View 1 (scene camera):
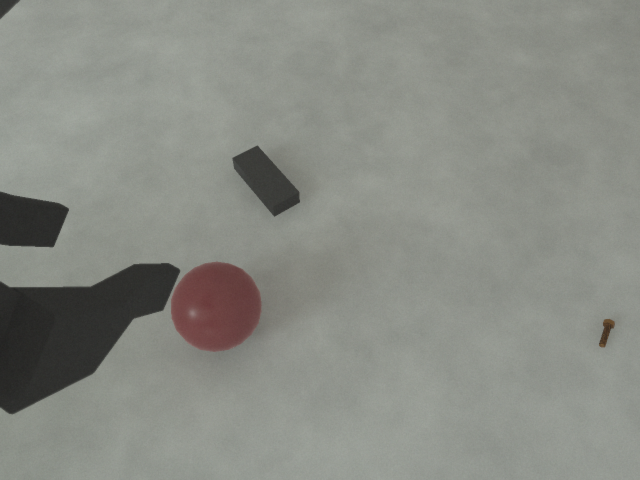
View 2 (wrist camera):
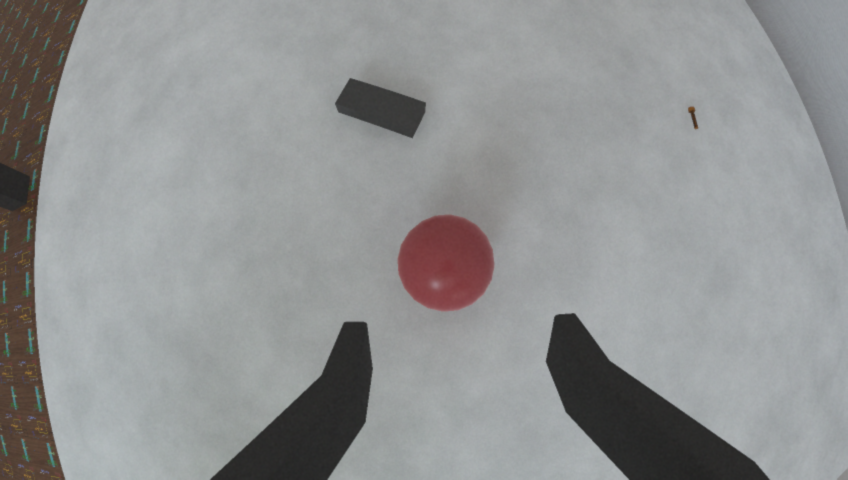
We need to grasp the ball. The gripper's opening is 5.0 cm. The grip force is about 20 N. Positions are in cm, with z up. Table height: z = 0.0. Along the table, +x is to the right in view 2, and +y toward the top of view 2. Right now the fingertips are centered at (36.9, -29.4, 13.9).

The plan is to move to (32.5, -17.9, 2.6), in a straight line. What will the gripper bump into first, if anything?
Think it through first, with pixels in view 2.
Path of the gripper's tip: (461, 345) to (369, 141)
Height above the table: 13.9 cm to 2.6 cm
Nothing is in the way.
Answer: Nothing

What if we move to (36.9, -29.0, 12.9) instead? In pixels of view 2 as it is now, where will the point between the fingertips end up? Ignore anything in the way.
(458, 328)

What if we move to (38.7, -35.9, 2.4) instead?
(473, 440)

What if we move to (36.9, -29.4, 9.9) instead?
(451, 338)

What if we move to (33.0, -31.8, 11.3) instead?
(340, 405)
